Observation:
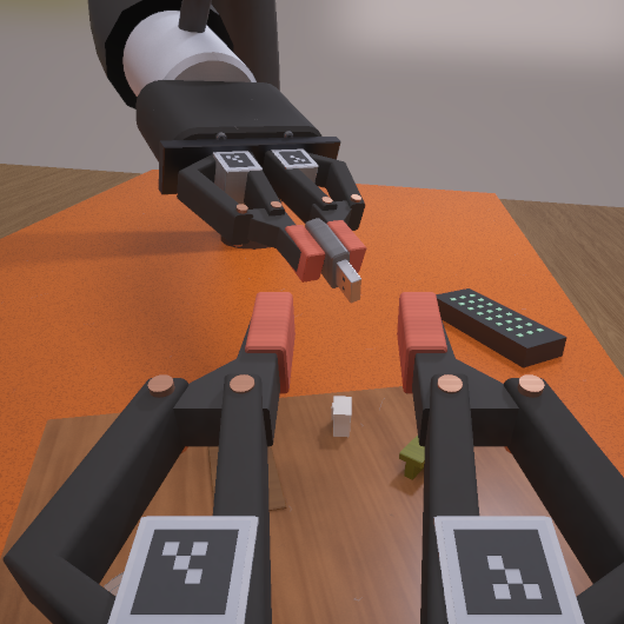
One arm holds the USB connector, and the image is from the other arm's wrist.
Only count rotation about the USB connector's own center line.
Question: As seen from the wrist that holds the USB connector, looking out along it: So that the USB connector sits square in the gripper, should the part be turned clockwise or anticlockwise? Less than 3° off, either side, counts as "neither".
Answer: Anticlockwise

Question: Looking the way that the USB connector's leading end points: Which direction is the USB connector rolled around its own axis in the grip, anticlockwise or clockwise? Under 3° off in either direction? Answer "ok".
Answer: Clockwise

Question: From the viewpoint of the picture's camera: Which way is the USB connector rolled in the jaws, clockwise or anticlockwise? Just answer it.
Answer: Anticlockwise

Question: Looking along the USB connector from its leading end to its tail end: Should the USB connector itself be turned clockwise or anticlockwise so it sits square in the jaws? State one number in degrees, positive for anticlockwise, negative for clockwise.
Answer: -15.3
